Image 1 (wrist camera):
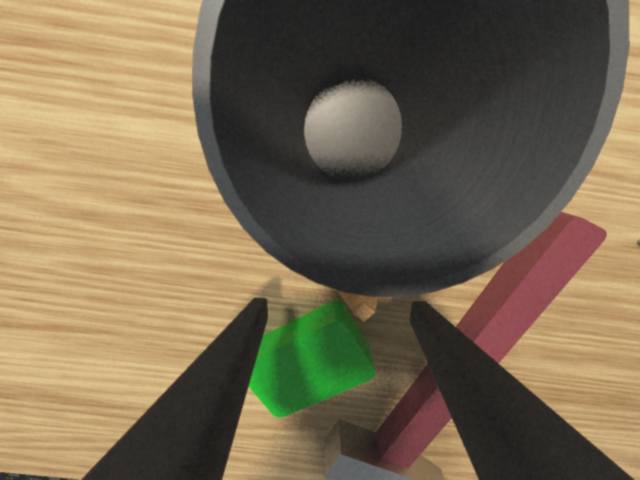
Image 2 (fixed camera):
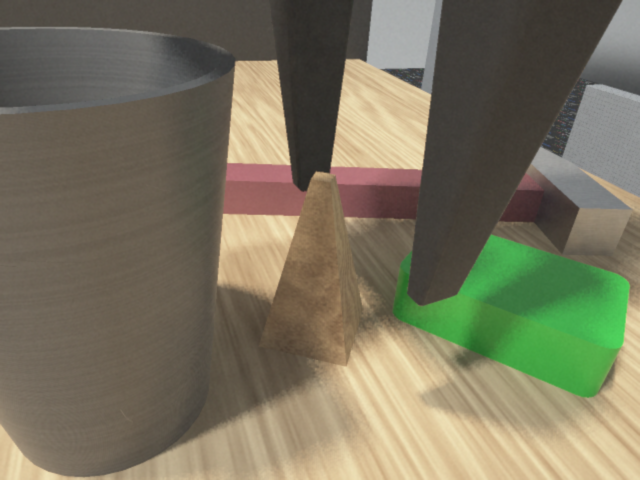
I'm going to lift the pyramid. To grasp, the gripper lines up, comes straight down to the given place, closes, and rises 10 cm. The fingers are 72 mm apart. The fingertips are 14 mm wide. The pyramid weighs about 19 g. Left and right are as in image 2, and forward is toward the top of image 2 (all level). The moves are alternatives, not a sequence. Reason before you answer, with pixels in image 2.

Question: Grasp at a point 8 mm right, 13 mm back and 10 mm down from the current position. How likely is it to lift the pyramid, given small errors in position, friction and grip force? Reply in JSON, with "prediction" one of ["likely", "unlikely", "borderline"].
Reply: Open fingertips: (332, 227) and (455, 348)
Their height above the table: 37 mm
Way in: clear.
The fingers overlap it by 26 mm from their tips.
They meet a corner or a slope.
That's too steep for friction to hold.
Answer: {"prediction": "unlikely"}

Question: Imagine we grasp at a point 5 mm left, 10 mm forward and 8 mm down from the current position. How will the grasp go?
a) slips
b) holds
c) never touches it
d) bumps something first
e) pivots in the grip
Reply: Open fingertips: (301, 196) and (397, 291)
Their height above the table: 39 mm
Way in: clear.
The fingers overlap it by 27 mm from their tips.
They meet a corner or a slope.
That's too steep for friction to hold.
Answer: a

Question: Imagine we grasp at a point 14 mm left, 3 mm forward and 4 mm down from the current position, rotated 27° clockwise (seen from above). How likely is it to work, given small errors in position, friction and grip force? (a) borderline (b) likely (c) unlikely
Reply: Open fingertips: (316, 298) and (319, 191)
Their height above the table: 43 mm
Way in: clear.
The fingers overlap it by 22 mm from their tips.
Width at the pads: 18 mm
Once gripped, the pads press on it about 15° from head-on.
Weight: about 19 g
Center of mass: (316, 287), 0 mm horizontally from the middle of where it's gripped
The pads can hold that.
Answer: b
